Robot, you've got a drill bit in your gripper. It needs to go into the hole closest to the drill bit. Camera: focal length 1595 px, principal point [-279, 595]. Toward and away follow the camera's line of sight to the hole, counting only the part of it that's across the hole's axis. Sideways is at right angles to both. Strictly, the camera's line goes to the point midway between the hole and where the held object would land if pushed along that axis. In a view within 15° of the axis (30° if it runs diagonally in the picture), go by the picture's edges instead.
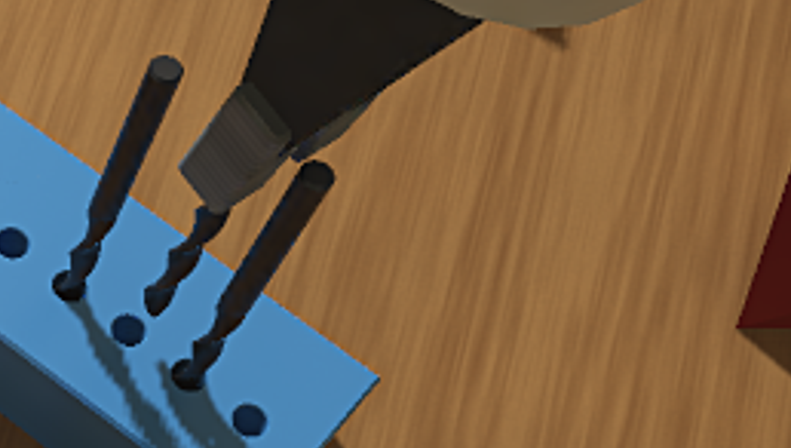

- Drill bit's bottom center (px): [151, 304]
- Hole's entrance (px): [129, 330]
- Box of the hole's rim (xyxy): [111, 315, 146, 345]
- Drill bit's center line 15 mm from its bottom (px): [189, 246]
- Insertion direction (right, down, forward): [-0.02, 0.34, 0.94]
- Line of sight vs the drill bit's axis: 32°
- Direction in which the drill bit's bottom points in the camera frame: [-0.05, 0.29, 0.96]
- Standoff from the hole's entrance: 6 mm
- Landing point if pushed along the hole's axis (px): [138, 328]
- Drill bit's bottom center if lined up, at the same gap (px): [141, 306]

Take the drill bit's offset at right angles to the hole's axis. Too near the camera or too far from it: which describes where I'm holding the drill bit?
Too far from it.

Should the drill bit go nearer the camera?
Yes

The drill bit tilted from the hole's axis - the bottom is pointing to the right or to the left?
Left
